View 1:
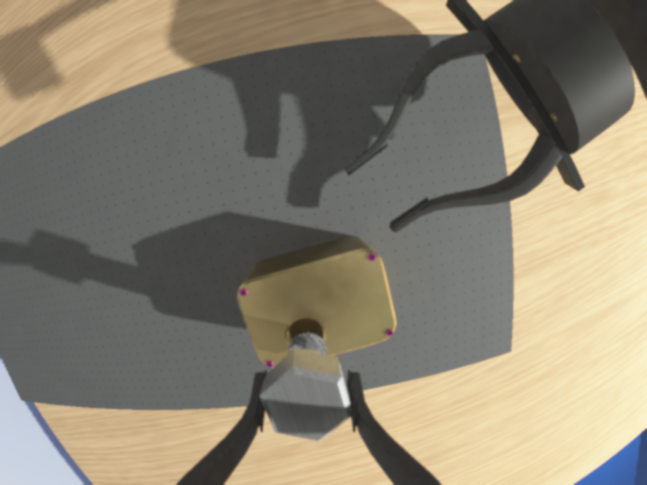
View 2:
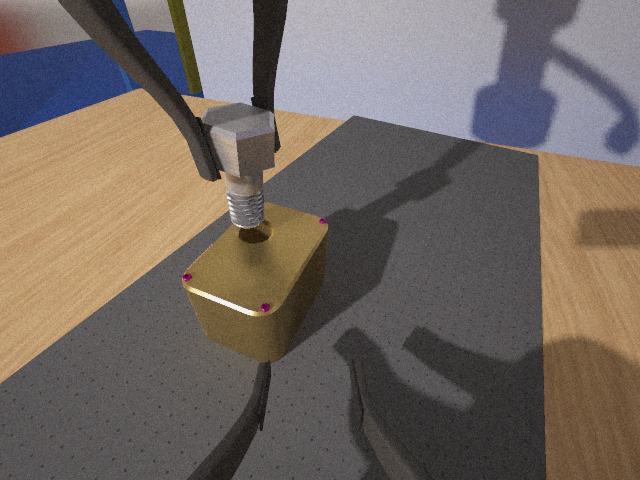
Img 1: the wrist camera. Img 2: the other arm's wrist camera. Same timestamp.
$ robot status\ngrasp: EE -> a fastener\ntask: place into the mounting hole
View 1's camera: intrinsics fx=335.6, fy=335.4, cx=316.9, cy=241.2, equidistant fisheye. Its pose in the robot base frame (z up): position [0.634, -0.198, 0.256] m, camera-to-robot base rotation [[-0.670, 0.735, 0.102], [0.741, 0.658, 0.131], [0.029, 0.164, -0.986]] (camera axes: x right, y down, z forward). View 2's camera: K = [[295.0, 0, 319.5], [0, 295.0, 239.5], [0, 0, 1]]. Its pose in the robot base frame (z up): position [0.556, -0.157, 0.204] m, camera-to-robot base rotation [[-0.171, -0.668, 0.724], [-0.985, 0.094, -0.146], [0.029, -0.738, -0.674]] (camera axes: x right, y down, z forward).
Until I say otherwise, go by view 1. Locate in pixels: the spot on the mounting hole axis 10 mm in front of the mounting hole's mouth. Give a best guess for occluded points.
[305, 344]
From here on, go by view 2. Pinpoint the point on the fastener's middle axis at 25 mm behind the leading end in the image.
[244, 181]
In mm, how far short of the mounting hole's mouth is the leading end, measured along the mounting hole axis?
8 mm
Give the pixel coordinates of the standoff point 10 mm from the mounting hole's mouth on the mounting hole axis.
[253, 217]
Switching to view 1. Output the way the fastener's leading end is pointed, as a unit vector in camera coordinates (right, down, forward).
[-0.02, -0.07, 1.00]
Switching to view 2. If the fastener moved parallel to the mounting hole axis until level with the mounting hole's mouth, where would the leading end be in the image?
[249, 228]
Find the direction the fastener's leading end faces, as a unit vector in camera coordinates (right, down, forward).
[-0.10, 0.70, 0.71]
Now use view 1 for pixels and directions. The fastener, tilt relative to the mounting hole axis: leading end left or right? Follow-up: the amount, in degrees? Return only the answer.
0°
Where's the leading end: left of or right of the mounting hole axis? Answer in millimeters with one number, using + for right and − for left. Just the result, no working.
1
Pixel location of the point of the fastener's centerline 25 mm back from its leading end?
[307, 369]
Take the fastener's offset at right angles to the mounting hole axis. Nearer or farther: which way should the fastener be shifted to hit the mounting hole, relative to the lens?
Nearer
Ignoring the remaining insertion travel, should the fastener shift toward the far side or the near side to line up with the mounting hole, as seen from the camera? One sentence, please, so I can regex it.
It should shift toward the near side.
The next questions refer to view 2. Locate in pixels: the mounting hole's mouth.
[255, 230]
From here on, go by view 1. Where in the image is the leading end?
[307, 349]
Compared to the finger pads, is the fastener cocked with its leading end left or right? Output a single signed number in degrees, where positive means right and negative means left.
0
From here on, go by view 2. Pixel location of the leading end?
[247, 217]
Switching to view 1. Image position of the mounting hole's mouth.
[305, 335]
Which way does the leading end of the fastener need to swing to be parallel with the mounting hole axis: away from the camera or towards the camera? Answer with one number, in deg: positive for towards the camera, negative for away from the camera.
5
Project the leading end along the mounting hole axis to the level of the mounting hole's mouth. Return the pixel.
[307, 342]
